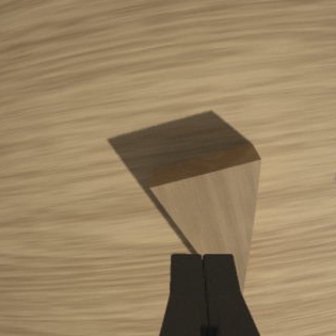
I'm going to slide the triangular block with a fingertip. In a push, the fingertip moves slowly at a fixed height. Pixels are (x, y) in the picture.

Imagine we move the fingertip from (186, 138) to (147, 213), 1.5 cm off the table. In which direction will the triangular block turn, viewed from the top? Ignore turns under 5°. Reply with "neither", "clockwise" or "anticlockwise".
anticlockwise

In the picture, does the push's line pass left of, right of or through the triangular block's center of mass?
Left of it

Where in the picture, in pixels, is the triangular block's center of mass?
(217, 216)
